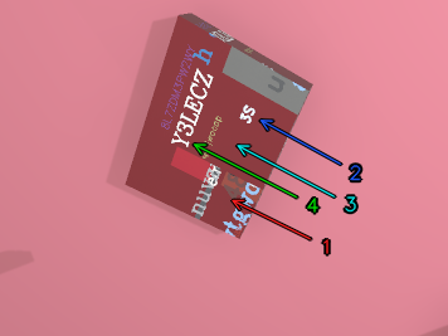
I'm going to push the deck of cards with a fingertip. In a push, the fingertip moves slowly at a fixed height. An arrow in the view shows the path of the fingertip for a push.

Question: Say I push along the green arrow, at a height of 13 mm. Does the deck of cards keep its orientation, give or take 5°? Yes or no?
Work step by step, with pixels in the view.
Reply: The push goes from (296, 197) to (194, 144).
In the view, it goes mostly left.
The center of mass is at (217, 135).
The push's line passes below the center of mass.
Pushing left, below the center of mass, turns it clockwise.
Answer: No
